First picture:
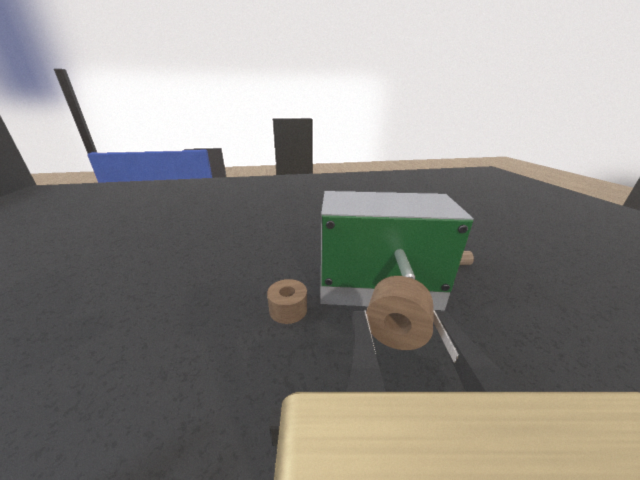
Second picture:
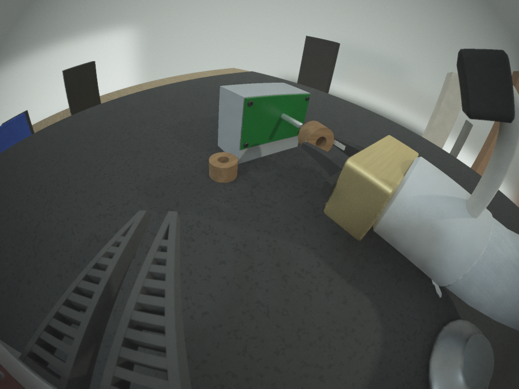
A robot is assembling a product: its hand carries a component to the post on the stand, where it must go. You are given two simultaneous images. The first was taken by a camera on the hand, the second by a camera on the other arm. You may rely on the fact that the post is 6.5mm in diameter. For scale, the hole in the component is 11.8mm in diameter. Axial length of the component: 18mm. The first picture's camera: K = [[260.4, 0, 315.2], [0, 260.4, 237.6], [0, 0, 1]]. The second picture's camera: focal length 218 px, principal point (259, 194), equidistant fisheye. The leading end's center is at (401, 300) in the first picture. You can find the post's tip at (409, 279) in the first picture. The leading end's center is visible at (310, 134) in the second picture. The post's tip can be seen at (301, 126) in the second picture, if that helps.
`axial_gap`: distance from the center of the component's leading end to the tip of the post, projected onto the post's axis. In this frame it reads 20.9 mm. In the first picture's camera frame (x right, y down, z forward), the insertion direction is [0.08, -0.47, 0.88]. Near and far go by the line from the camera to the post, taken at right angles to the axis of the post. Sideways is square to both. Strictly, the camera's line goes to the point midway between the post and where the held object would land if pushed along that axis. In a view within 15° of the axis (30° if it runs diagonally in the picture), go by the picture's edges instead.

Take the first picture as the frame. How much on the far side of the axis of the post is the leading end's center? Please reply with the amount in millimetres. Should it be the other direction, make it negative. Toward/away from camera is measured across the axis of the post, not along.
-5.5

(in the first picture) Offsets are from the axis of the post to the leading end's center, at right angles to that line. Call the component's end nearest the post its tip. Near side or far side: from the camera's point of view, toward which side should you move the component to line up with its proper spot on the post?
Far side

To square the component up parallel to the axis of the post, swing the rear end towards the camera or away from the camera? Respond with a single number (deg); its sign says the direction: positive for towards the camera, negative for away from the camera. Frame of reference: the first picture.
-11.9

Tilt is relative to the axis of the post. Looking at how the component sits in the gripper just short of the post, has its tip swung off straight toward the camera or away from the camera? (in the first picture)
Its tip has swung 11.9° away from the camera.

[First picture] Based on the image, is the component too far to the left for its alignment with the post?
Yes

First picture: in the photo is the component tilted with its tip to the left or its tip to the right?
right

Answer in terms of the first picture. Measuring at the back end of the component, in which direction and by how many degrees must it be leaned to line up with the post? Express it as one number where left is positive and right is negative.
-14.8°
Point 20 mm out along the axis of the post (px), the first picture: (419, 303)
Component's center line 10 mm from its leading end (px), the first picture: (399, 313)
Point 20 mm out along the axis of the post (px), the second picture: (315, 134)
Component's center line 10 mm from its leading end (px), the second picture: (316, 138)
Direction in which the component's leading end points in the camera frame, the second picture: [-0.33, -0.60, 0.73]
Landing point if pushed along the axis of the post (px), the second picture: (295, 125)
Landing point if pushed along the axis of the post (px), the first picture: (393, 276)
